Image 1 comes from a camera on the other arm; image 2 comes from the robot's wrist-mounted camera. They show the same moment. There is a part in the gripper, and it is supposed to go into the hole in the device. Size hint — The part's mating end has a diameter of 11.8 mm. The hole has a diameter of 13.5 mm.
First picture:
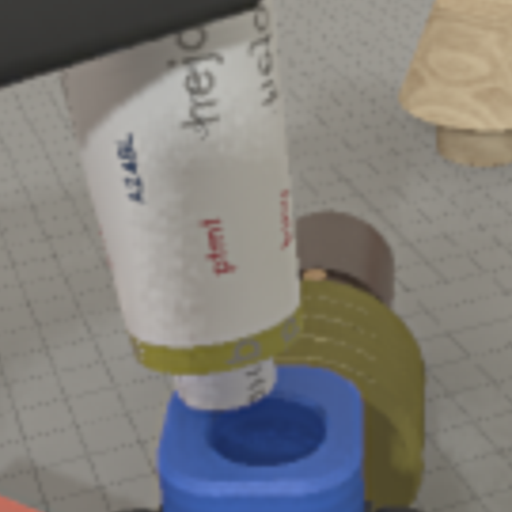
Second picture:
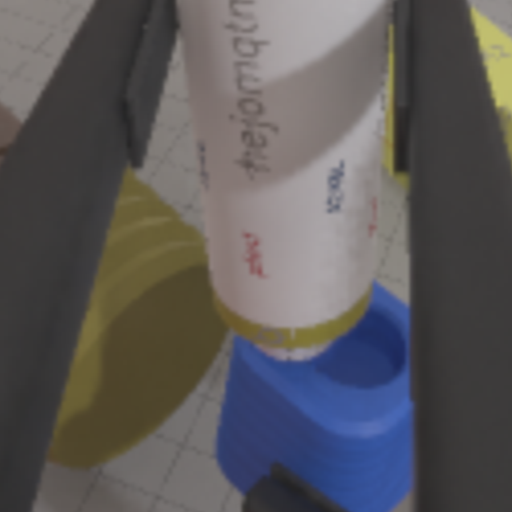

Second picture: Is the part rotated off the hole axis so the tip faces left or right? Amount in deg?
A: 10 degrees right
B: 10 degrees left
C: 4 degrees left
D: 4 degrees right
A
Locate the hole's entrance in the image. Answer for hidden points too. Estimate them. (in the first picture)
[267, 427]
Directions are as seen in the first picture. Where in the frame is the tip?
[227, 387]
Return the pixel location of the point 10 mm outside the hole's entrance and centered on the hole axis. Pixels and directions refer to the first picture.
[262, 354]
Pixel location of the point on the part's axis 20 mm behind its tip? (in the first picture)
[199, 230]
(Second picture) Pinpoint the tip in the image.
[294, 325]
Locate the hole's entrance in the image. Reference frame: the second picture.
[356, 340]
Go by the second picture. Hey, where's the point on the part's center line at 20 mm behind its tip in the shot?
[291, 203]
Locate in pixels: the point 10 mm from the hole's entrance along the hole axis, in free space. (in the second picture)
[370, 283]
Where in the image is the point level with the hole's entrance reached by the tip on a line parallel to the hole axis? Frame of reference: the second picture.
[292, 331]
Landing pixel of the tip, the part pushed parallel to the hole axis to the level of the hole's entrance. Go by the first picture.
[228, 395]
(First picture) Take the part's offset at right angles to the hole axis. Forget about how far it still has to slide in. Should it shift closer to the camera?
Yes
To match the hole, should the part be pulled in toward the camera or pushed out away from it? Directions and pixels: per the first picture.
Pulled in
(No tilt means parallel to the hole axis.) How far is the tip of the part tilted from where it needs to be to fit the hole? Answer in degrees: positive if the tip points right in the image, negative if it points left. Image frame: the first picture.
+5°
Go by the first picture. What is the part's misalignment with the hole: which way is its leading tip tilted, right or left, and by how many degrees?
Right, 5 degrees
